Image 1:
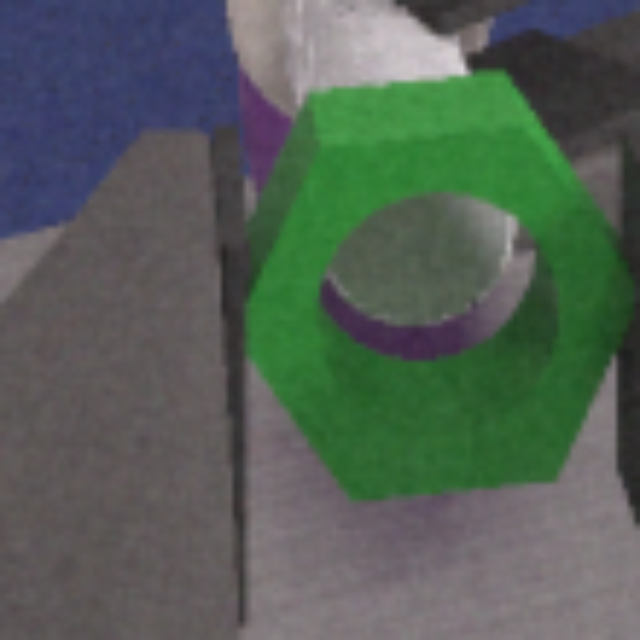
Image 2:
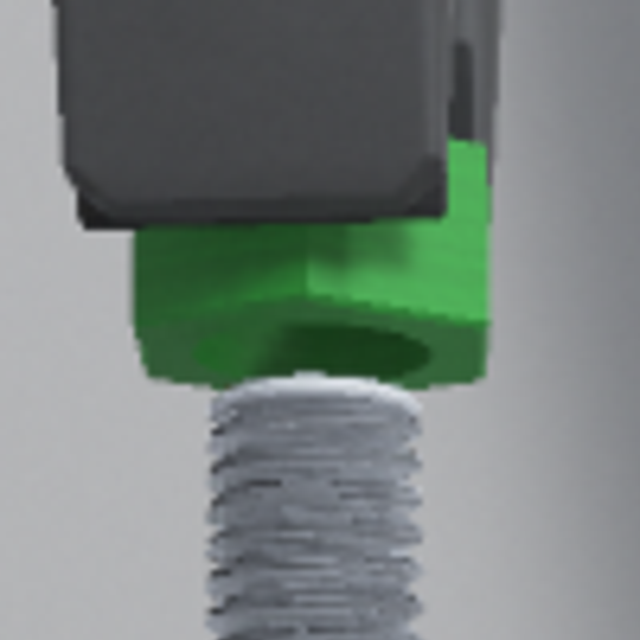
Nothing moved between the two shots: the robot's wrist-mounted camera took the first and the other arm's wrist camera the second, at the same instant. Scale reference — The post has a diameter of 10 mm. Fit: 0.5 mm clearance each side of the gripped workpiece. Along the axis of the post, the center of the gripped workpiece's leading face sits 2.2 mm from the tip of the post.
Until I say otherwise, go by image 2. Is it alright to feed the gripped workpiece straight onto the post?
Yes. It's lined up and straight, so guide it straight on.
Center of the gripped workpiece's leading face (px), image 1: (420, 246)
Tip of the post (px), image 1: (415, 228)
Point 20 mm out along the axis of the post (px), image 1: (457, 397)
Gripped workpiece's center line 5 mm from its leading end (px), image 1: (430, 285)
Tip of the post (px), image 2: (314, 402)
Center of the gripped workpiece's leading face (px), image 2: (312, 355)
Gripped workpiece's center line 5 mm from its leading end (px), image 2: (312, 250)
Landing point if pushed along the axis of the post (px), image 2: (312, 401)
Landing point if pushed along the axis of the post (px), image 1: (416, 230)
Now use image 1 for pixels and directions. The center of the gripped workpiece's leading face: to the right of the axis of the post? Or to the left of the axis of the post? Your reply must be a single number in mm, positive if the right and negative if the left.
0.0
